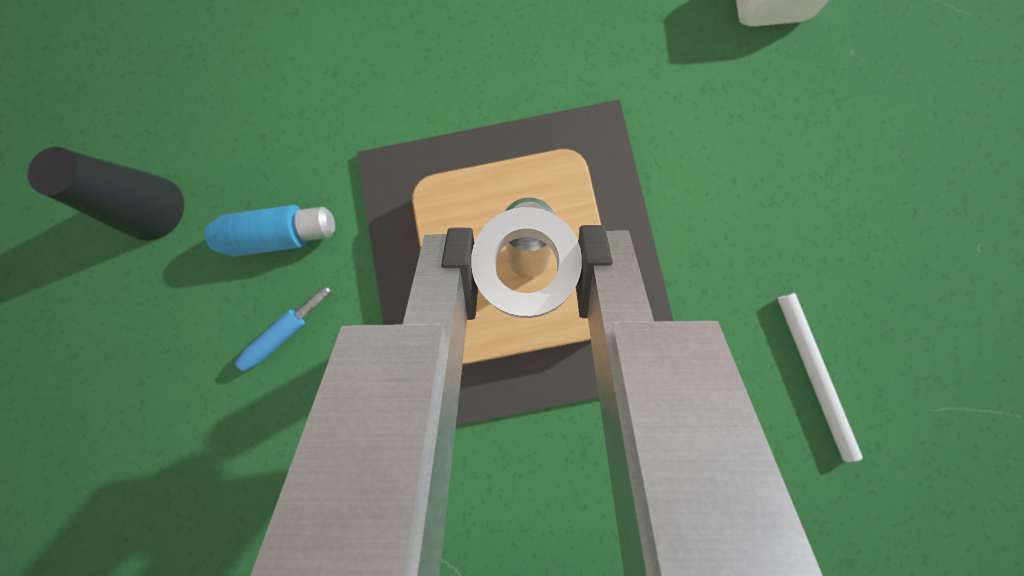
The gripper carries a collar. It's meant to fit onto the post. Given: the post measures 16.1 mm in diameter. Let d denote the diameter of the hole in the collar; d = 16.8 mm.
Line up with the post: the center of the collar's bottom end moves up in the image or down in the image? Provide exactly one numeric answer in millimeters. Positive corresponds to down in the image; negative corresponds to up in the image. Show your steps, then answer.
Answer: Leading end at (526, 266), post at (529, 222)
Gap along the axis ≈ 3.5 mm
Pushed straight on, it lands at (526, 269)
Its miss has a component of 47.0 px down in the image
Scale that way ≈ 3.46 px/mm
Offset = 47.0 / 3.46 = 13.6 mm
So: -13.6

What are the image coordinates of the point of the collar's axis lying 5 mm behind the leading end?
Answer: (526, 263)

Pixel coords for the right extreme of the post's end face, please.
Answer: (550, 221)

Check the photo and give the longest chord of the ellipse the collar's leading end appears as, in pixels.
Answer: 103 px

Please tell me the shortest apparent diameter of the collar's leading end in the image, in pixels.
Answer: 100 px

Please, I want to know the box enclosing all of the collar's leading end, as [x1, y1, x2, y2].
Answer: [475, 217, 577, 317]

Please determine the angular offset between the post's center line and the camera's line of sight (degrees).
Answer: 16°

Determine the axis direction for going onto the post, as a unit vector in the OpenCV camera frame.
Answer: [0.03, 0.14, 0.99]

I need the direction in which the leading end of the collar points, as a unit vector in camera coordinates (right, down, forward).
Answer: [0.03, 0.14, 0.99]

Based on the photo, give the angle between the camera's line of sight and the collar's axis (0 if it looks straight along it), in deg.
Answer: 10°

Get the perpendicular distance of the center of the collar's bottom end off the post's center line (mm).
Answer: 13.6 mm
